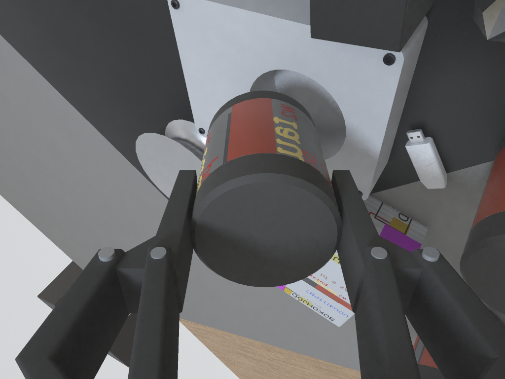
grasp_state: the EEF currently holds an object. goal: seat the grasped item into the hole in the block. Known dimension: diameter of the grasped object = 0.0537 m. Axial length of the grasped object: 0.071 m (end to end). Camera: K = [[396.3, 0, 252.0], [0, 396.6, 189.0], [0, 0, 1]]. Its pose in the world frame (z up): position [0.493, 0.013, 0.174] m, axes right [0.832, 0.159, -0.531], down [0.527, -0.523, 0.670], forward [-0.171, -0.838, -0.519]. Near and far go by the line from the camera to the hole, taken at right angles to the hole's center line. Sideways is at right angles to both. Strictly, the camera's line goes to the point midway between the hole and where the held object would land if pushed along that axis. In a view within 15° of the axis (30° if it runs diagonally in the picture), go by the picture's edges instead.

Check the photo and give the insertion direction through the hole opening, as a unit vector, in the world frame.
[0.00, 0.00, -1.00]
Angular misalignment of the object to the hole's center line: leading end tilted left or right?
Left
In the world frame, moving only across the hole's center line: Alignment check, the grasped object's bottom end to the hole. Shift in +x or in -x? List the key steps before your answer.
Move right ≈ 5.6 mm, along [0.97, -0.25, 0.00]
Move away from the camera ≈ -1.6 mm, along [-0.25, -0.97, 0.00]
x: 5.6 × 0.97 + -1.6 × -0.25 = 5.8 mm
So: +x
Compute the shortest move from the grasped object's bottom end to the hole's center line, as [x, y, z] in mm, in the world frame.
[5.8, 0.1, 0.0]
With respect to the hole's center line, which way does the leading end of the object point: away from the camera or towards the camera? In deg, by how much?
Away, 30°
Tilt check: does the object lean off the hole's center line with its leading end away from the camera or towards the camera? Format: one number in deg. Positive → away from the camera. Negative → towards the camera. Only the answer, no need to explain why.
+30
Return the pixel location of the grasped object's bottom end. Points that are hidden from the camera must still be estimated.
(262, 140)
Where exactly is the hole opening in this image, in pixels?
(294, 119)
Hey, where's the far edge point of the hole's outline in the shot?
(272, 144)
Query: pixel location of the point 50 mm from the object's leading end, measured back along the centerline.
(264, 203)
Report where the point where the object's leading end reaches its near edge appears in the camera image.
(284, 97)
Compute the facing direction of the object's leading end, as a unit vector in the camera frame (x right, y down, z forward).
[0.00, -0.59, 0.81]
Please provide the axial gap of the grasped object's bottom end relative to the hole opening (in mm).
23.4 mm
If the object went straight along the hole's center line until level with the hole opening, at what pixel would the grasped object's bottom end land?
(285, 113)
